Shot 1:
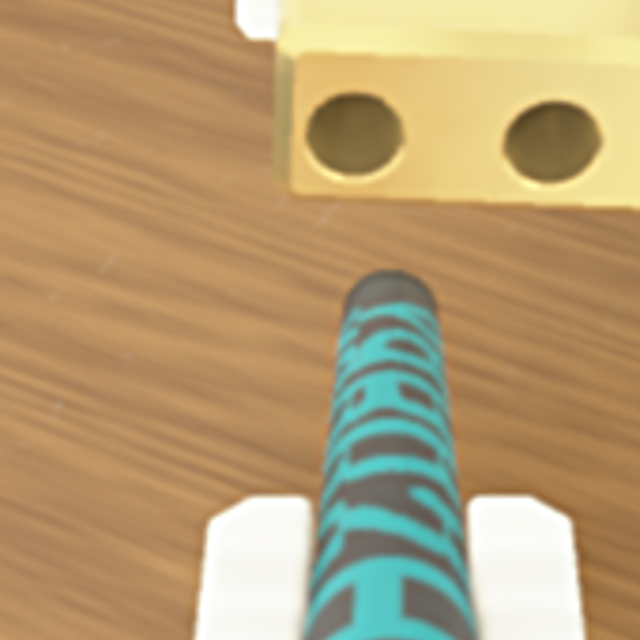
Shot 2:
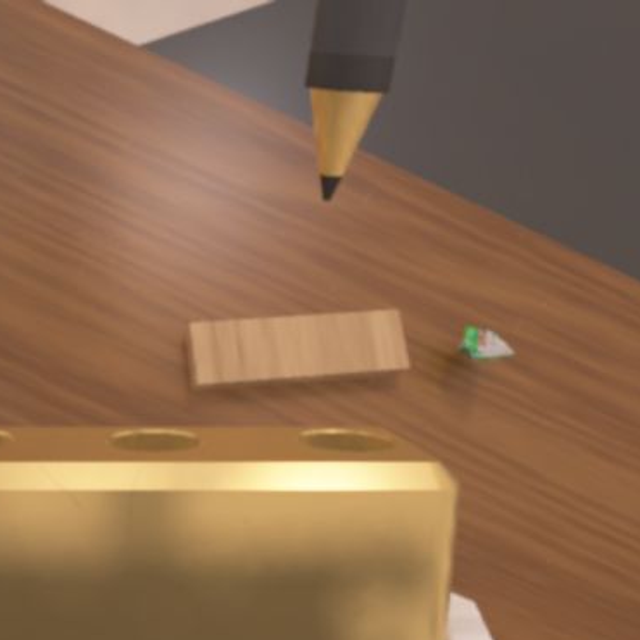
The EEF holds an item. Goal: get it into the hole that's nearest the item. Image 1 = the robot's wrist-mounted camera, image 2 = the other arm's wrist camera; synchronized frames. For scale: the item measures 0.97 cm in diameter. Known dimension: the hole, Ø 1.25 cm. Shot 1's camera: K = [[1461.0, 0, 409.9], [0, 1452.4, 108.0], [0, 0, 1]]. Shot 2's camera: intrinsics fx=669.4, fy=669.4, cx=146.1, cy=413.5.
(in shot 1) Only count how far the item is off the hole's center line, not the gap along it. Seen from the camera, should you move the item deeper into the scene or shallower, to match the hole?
Shallower

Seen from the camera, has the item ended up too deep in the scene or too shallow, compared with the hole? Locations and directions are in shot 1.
Too deep

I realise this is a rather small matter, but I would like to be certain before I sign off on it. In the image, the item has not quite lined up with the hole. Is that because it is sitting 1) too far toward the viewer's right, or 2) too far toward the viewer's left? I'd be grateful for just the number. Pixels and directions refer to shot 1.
1

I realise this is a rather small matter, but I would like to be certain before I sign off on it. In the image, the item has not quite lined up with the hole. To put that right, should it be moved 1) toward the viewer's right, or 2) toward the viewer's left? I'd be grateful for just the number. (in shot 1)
2

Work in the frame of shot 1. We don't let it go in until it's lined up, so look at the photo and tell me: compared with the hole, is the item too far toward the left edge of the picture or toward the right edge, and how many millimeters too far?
Toward the right edge, 4 mm

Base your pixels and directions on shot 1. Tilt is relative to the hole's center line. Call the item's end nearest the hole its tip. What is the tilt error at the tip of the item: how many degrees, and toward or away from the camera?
19° away from the camera
